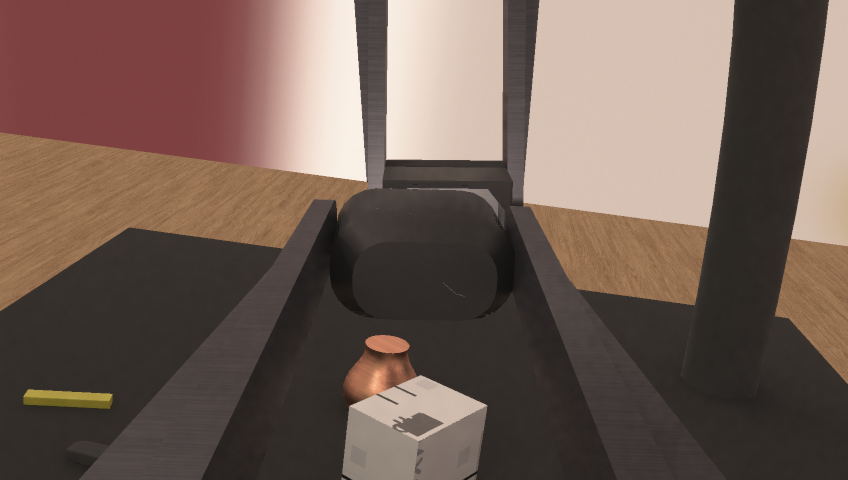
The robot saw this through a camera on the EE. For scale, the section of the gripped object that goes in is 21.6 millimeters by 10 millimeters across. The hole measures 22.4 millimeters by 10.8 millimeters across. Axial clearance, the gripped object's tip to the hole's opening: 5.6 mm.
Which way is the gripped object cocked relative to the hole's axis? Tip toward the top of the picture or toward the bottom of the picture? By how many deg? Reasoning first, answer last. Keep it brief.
Tip at [414, 214]
30 mm back along its center line: [421, 260]
If it were straight, that would be at [413, 260]
The difference has a component of 0.0 px toward the bottom of the picture
At about 6.15 px/mm, that's 0.0 / 6.15 = 0.0 mm
Its tail end leans asin(0.0 / 30) = 0° that way
Final answer: 0 deg
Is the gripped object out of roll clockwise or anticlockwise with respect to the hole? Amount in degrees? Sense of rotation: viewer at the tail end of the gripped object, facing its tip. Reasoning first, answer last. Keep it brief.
Across its tip, its midline runs from [357, 213] to [471, 216]
Matched to the hole, that would run from [357, 214] to [471, 214]
So it's rolled about 1° clockwise
Final answer: 1 deg clockwise
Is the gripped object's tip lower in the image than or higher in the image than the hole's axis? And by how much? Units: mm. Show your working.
Tip at [414, 214], hole at [447, 215]
Gap along the axis ≈ 5.6 mm
Pushed straight in, it lands at [414, 208]
Its miss has a component of 7.6 px toward the top of the picture
Scale that way ≈ 4.99 px/mm
Offset = 7.6 / 4.99 = 1.5 mm
Final answer: 1.5 mm higher
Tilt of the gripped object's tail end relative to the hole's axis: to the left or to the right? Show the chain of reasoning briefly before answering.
Tip at [414, 214]
30 mm back along its center line: [421, 260]
If it were straight, that would be at [413, 260]
The difference has a component of 7.8 px to the right
At about 6.41 px/mm, that's 7.8 / 6.41 = 1.2 mm
Its tail end leans asin(1.2 / 30) = 2° that way, so its tip points to the left
Final answer: Right
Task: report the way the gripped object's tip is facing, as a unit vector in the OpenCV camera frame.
[-0.05, -0.26, 0.96]
